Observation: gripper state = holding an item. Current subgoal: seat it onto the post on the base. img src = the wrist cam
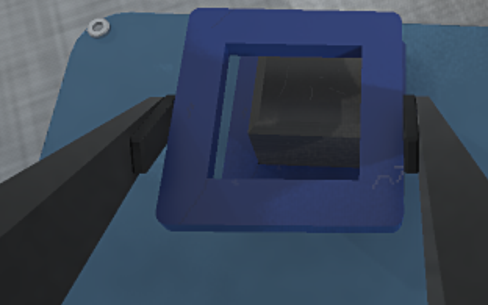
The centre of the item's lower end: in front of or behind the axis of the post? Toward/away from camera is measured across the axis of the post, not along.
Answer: In front
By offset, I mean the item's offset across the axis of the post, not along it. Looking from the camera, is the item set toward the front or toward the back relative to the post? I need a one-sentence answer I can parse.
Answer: It is set toward the front.
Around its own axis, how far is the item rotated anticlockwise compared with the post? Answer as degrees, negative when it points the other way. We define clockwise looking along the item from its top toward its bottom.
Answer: 1
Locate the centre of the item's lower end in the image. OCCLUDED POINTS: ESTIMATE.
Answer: [291, 119]
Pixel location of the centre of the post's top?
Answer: [314, 74]
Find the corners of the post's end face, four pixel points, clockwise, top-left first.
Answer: [270, 29], [366, 33], [361, 123], [258, 120]
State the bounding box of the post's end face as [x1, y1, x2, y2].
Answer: [258, 29, 366, 123]
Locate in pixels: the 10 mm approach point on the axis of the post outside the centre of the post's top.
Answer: [311, 51]
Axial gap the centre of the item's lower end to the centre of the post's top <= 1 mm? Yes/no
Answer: No
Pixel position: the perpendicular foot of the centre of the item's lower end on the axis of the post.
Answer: [311, 50]
